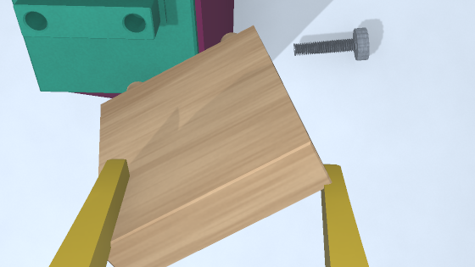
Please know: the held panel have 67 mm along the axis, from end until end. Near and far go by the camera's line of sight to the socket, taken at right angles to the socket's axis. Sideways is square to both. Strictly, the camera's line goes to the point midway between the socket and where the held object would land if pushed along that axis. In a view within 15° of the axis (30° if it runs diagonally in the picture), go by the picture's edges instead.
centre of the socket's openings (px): (85, 23)
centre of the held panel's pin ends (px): (184, 66)
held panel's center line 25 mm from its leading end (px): (193, 110)
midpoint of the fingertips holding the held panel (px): (224, 169)
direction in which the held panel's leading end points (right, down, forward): [-0.22, -0.54, 0.81]
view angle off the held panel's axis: 28 degrees
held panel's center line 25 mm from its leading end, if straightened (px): (171, 119)
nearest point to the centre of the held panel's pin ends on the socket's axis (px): (69, 53)
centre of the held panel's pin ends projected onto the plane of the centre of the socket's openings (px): (191, 35)
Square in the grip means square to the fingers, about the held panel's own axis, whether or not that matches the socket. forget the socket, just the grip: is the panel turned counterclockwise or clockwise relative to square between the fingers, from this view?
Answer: counterclockwise
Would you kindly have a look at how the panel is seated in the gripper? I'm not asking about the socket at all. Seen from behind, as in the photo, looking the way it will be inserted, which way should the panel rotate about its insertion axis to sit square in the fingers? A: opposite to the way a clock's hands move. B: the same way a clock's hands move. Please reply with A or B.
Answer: B
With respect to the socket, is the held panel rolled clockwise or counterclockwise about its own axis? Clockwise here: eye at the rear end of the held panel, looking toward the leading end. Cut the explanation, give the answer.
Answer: counterclockwise
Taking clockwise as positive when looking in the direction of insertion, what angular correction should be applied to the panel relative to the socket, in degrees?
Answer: 24°
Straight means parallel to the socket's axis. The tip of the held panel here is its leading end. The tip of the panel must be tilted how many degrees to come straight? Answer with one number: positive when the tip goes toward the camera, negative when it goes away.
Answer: +12°
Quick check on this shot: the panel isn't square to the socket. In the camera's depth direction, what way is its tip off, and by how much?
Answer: Away from the camera, 12°
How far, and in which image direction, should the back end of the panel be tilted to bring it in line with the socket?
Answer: 10° to the left
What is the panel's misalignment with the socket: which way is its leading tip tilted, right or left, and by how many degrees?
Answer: Left, 10 degrees
